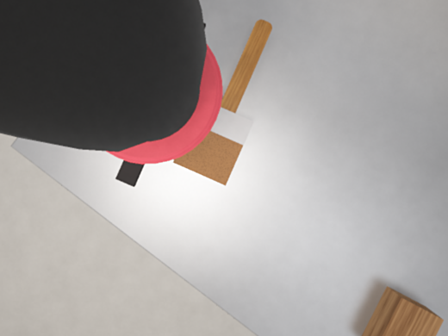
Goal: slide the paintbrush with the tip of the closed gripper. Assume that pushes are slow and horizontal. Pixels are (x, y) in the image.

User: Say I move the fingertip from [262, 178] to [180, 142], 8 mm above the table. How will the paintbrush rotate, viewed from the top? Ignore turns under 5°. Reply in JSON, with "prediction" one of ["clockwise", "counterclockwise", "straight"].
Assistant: {"prediction": "clockwise"}
